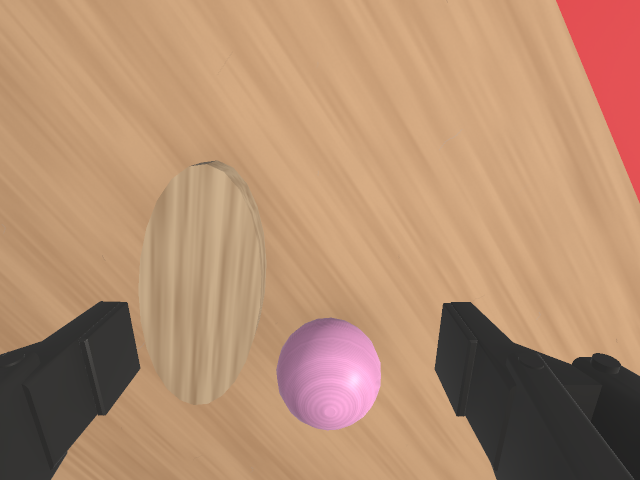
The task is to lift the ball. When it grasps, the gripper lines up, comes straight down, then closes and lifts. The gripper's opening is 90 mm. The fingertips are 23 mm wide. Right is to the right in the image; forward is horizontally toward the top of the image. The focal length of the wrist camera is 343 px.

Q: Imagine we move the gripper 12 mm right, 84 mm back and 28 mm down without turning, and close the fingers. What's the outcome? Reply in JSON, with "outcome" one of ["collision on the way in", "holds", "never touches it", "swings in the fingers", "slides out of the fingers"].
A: {"outcome": "never touches it"}

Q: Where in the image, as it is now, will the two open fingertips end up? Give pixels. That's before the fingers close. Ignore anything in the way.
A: (225, 459) and (424, 460)

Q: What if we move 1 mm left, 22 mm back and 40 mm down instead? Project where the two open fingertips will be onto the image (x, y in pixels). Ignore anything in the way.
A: (188, 326) and (398, 327)

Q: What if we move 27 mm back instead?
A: (149, 409) and (428, 410)

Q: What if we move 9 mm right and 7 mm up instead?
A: (154, 351) and (479, 352)

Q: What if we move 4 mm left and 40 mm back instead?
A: (144, 439) and (413, 439)
